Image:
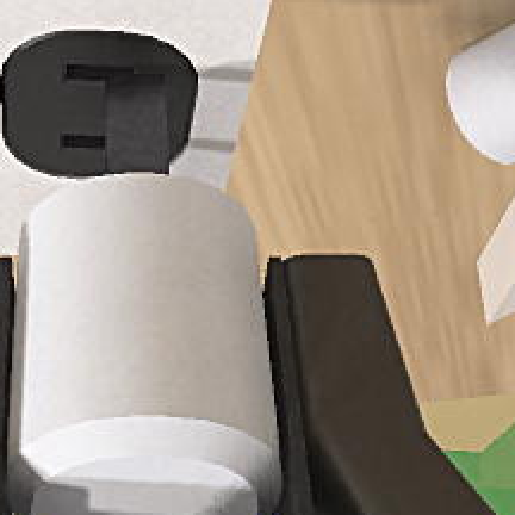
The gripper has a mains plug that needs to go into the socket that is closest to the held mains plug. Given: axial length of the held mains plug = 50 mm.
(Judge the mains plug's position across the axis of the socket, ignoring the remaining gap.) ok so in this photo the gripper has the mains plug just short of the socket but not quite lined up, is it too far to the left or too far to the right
too far to the right

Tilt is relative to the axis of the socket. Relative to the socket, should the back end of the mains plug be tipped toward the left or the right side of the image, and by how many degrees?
Toward the left side, 2 degrees

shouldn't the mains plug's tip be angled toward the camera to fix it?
yes

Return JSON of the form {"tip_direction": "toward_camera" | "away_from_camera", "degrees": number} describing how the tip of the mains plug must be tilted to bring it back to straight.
{"tip_direction": "toward_camera", "degrees": 9}

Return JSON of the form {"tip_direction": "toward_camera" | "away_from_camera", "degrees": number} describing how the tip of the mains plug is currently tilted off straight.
{"tip_direction": "away_from_camera", "degrees": 9}

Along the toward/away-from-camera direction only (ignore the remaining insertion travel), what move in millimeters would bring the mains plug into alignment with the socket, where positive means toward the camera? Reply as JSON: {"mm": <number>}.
{"mm": -2.1}

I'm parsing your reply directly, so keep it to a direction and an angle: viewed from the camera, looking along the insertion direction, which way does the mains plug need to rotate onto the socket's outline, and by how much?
clockwise 3°

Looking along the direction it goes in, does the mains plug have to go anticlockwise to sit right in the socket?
No

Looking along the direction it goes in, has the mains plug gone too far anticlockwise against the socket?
Yes
